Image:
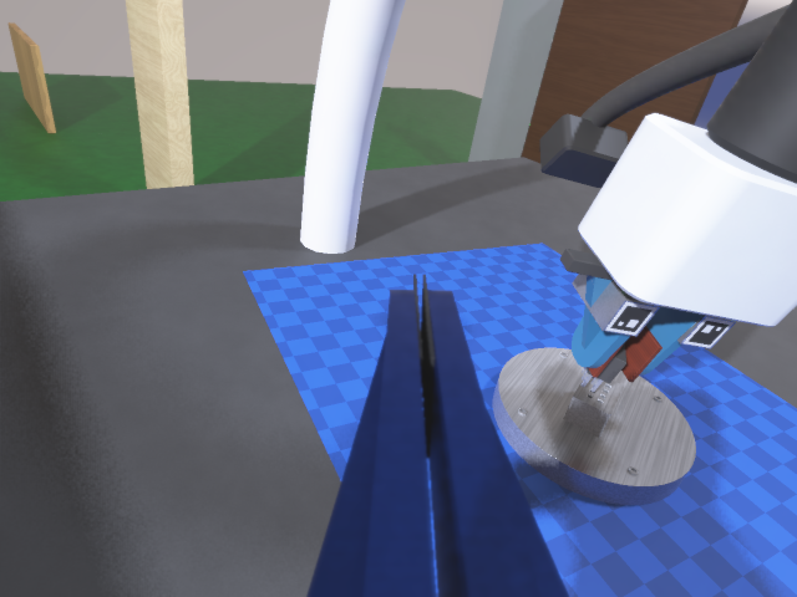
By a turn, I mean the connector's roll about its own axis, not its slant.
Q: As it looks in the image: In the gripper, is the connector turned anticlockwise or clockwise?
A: Clockwise
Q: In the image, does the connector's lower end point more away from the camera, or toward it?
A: Away
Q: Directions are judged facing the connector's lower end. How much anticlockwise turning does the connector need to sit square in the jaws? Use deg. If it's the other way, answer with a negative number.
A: -28
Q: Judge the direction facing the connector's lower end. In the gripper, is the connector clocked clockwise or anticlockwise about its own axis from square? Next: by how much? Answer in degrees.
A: 28 deg anticlockwise
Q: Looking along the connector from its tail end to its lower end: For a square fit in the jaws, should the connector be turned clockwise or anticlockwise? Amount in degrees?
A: 28 deg anticlockwise
